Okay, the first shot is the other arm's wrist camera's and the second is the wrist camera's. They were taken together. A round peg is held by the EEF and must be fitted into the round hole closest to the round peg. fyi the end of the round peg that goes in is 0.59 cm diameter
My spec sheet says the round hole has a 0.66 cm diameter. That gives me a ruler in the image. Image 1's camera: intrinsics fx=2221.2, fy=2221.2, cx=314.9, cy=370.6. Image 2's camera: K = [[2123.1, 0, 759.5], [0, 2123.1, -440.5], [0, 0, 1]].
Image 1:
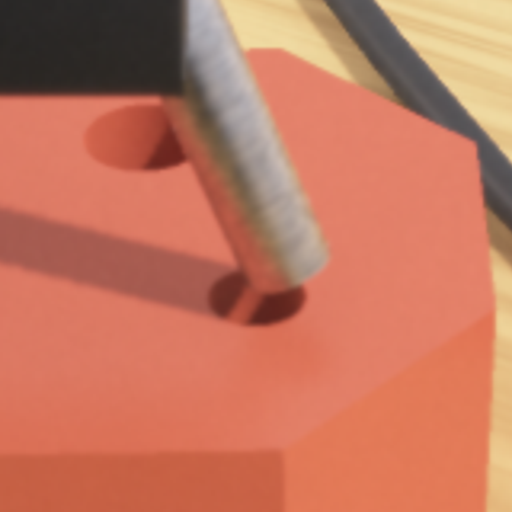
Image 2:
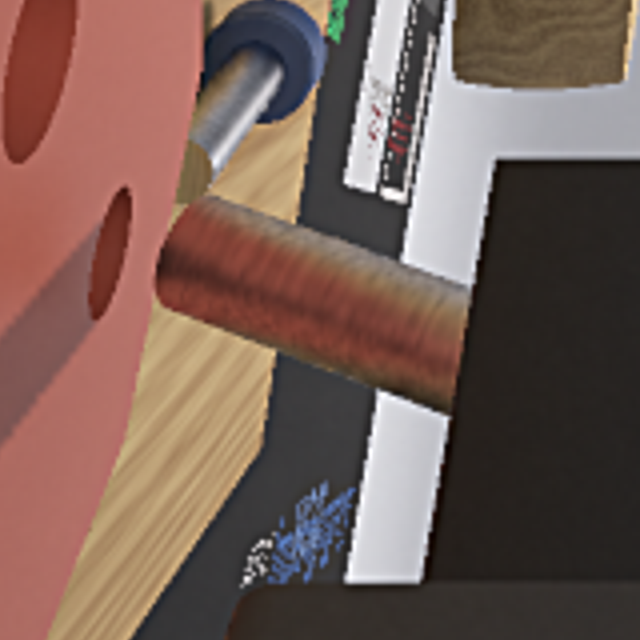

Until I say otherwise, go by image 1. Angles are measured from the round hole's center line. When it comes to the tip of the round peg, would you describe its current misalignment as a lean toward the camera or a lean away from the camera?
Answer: Toward
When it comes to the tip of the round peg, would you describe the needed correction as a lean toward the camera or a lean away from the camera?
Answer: Away
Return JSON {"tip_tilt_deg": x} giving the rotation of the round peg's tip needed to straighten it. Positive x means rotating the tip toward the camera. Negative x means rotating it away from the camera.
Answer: {"tip_tilt_deg": -8}
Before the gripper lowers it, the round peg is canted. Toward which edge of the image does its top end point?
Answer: Left
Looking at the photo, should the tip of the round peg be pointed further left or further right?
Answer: It should be pointed further left.
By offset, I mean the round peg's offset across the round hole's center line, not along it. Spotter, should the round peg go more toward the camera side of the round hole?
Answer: No
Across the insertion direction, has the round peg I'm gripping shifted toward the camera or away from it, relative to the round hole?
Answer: It has shifted toward the camera.
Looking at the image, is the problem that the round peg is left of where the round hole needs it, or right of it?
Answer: It's right of it.
